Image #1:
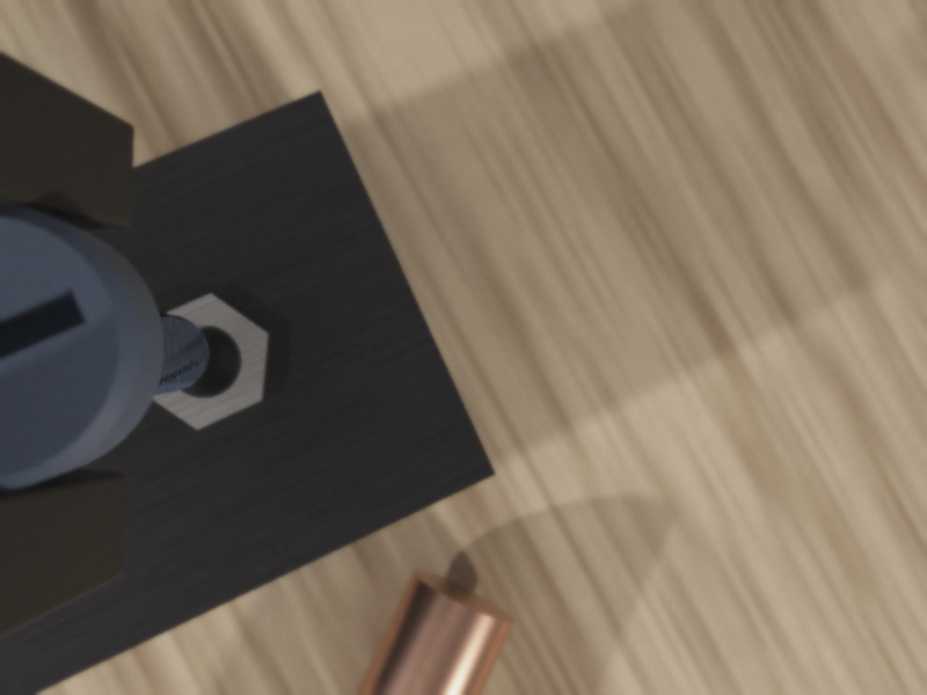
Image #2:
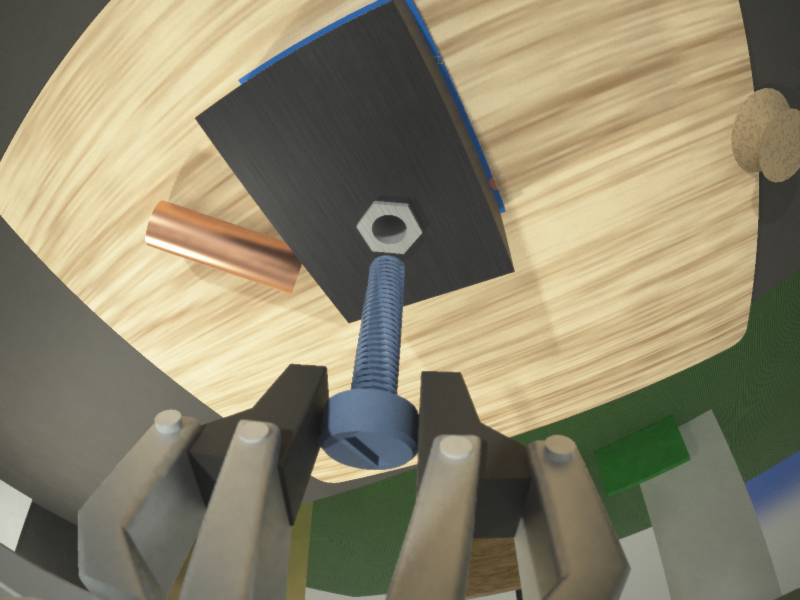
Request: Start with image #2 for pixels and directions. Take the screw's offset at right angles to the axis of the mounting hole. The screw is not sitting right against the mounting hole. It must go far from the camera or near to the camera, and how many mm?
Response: Far from the camera, by 0.7 mm.
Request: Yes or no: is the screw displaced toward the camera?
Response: Yes
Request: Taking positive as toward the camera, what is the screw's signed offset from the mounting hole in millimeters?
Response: +0.7 mm
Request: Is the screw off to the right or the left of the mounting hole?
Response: It's off to the right.
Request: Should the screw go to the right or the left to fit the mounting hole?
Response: It should go to the left.
